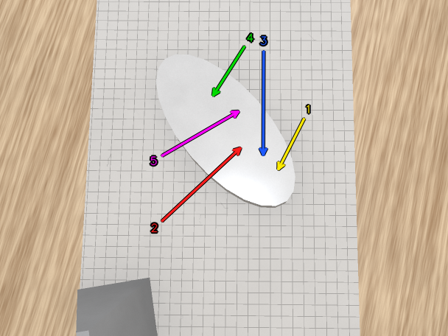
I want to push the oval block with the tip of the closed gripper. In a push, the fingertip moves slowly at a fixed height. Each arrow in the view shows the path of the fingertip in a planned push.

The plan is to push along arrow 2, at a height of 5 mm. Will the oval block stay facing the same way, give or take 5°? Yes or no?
No
